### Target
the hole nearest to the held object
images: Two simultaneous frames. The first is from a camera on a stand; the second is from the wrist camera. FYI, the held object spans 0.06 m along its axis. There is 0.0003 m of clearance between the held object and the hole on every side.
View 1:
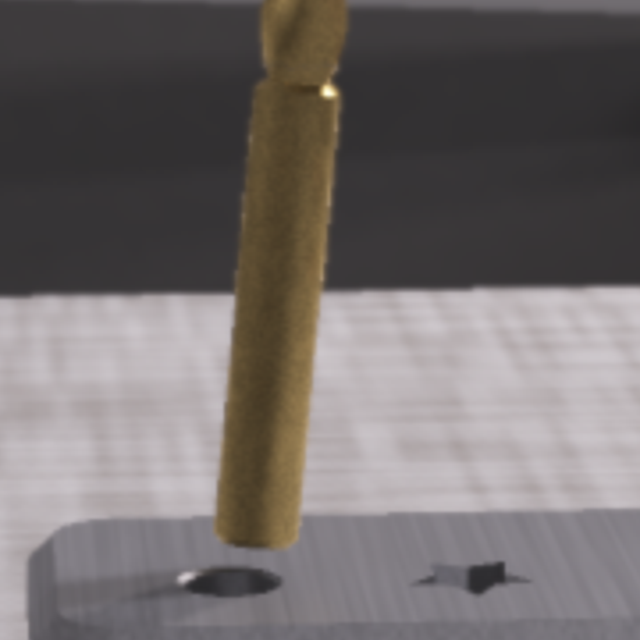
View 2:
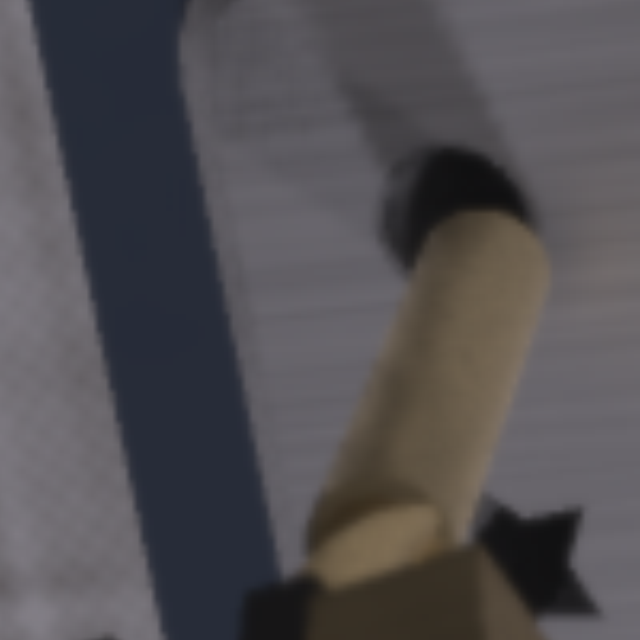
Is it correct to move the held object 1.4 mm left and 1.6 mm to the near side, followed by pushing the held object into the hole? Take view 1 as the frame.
No. Swing the held object's back end 5 degrees left and 7 degrees to the near side, pivoting on its leading end. Then make that move, and guide it straight in.
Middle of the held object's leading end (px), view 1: (254, 544)
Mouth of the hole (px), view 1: (229, 581)
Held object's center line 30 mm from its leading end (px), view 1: (302, 32)
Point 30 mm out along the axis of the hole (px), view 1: (229, 71)
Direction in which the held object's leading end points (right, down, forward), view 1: [-0.09, 1.00, 0.02]
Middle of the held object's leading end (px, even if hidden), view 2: (485, 268)
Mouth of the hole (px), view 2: (452, 222)
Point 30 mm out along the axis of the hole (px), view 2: (203, 454)
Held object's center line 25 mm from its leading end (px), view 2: (387, 527)
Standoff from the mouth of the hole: 1.8 mm
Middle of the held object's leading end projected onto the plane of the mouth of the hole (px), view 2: (498, 256)
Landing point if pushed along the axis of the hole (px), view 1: (254, 573)
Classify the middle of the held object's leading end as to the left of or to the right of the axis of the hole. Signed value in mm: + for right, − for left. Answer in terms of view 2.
1.8
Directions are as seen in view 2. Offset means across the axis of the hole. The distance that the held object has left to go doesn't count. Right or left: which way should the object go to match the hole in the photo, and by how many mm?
Left, 1.8 mm
